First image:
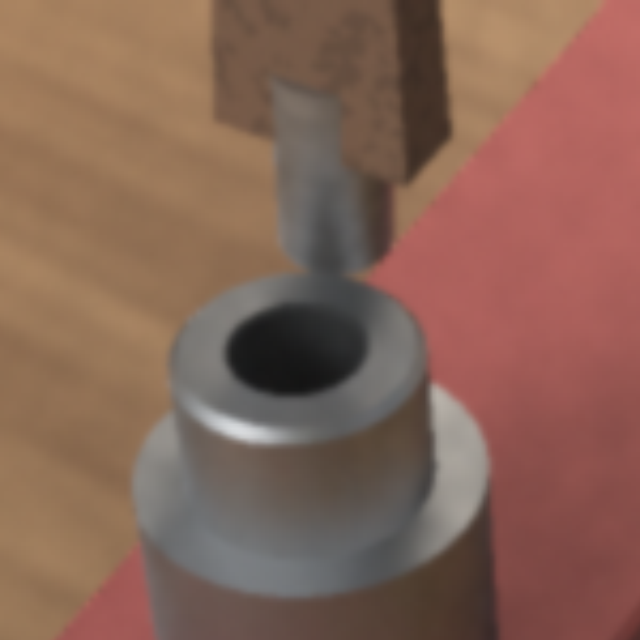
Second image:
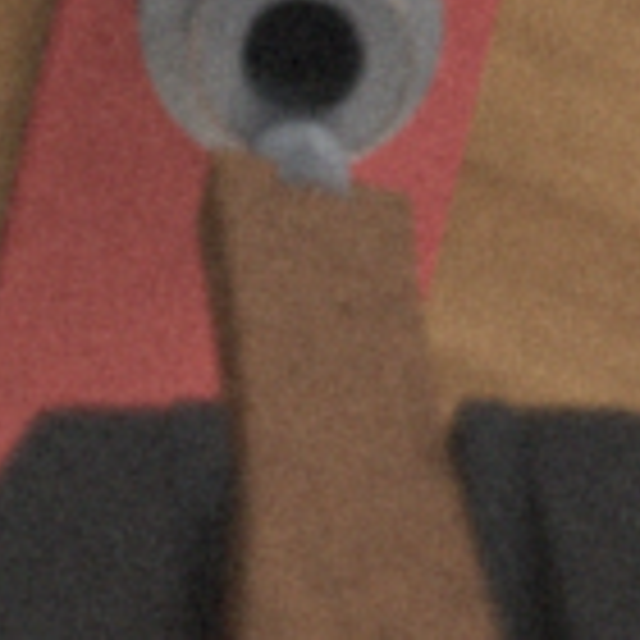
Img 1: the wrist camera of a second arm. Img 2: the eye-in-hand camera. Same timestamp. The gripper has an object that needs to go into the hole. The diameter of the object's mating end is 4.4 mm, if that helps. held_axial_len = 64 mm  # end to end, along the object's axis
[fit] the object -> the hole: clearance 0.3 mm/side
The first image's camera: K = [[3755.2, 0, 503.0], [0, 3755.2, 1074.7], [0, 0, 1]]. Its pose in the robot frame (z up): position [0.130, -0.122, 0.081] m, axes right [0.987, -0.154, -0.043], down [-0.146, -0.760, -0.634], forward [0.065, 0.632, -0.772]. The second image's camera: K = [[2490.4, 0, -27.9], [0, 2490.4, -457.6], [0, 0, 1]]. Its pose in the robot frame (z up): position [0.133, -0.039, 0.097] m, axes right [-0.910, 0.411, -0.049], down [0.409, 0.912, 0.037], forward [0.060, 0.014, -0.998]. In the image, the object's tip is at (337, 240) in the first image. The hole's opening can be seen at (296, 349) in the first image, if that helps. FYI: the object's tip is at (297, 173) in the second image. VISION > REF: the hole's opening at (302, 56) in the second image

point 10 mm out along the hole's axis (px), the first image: (272, 127)
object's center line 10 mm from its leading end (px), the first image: (327, 16)
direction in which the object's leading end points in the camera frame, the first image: [0.00, 0.62, 0.78]
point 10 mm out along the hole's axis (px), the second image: (323, 118)
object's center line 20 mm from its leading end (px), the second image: (319, 339)
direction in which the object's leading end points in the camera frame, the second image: [0.09, -0.04, 1.00]
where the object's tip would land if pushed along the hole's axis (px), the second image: (294, 162)
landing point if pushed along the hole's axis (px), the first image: (340, 272)

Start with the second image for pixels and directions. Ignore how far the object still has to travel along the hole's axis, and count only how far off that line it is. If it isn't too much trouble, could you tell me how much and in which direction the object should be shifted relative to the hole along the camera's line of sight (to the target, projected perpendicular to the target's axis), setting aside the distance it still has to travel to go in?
4.3 mm toward the camera

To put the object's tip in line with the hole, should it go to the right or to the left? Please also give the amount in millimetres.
right, 1.7 mm

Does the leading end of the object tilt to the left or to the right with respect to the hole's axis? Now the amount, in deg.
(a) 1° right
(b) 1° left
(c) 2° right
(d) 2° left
c

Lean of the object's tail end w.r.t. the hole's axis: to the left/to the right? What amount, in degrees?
left, 2°

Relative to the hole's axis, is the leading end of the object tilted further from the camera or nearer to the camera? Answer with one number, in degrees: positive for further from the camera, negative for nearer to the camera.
1

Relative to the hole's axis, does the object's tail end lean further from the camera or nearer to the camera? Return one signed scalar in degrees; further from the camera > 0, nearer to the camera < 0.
-1

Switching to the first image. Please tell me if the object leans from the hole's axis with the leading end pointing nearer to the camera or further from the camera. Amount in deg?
further, 1°
